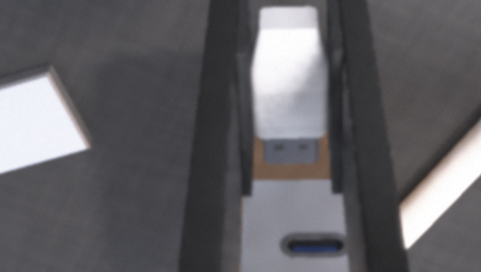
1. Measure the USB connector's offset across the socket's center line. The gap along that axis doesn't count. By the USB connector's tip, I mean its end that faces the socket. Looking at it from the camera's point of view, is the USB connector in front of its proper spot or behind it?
behind
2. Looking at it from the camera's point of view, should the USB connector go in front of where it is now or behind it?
front
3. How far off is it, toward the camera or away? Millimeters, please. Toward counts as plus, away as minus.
-3.5 mm
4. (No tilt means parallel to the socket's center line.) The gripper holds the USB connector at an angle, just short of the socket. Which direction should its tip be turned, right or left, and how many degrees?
Left, 2 degrees
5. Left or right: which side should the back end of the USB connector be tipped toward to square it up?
Right
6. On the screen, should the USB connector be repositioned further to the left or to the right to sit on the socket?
It should be repositioned further to the right.
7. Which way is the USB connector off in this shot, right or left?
It's off to the left.
